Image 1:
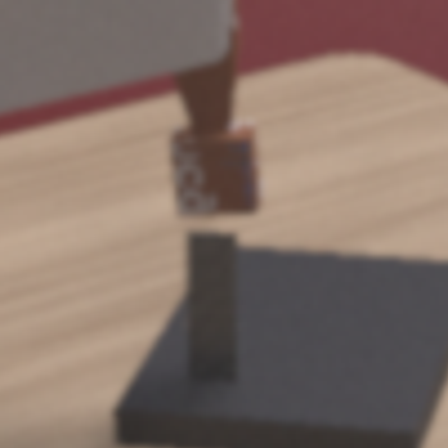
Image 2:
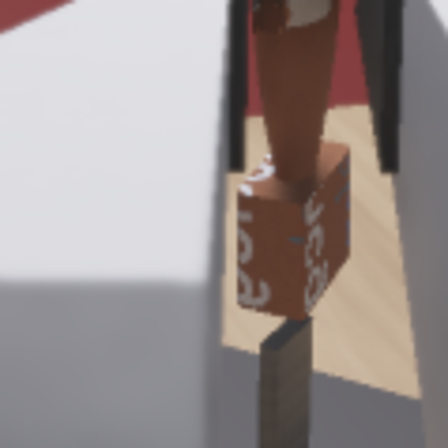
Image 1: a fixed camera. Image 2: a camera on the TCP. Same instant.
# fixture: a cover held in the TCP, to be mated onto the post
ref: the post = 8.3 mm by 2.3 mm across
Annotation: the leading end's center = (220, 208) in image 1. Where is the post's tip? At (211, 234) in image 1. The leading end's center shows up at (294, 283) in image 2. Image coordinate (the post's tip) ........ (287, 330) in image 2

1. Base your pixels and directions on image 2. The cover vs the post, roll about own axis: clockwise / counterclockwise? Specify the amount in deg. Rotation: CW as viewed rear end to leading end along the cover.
Counterclockwise, 6°

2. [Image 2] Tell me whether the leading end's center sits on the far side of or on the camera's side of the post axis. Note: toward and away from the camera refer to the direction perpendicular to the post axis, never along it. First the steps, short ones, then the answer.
Image 2: leading end at (294, 283), post at (287, 330)
Image 1: leading end at (220, 208), post at (211, 234)
Let g be the gap along the axis, d the offset away from image 2's camera, and s the offset to the right in image 2
s ≈ 0.6 mm
In image 2 it looks 4.6 mm out along the axis: 0.89 g + 0.46 d = 4.6
In image 1 it looks 1.5 mm across the axis (right is positive): 0.98 d + 0.22 s = 1.5
Solving: g = 4.4 mm, d = 1.4 mm
=> Far side

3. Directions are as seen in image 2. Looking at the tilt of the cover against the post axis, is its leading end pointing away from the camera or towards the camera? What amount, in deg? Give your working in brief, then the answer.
If it were straight, the cover would be seen about 64° from end-on
It's seen about 59° from end-on
Its rear end leans 64 - 59 = 5° towards the camera, so its leading end points away from the camera
=> Away, 5°

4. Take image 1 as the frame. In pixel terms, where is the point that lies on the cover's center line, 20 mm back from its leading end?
(207, 88)

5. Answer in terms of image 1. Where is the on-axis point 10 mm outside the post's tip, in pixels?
(210, 174)

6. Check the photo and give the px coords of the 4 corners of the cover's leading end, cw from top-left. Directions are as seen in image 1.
(183, 202), (263, 197), (258, 214), (176, 219)

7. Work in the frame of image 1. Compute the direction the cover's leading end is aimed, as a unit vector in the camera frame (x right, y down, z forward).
[0.10, 0.98, 0.14]

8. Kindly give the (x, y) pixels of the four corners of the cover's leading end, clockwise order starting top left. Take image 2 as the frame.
(286, 244), (350, 258), (303, 324), (236, 309)

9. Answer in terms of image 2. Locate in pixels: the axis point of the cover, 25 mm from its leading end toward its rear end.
(296, 52)

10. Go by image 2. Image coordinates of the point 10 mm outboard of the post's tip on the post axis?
(289, 236)

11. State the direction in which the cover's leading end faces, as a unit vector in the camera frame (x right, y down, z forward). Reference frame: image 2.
[0.00, 0.96, 0.28]

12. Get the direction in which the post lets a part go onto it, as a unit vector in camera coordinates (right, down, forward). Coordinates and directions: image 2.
[-0.03, 0.98, 0.20]

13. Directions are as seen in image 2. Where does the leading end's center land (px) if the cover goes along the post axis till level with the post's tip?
(293, 323)

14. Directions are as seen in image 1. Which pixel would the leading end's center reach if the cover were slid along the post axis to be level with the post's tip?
(220, 234)
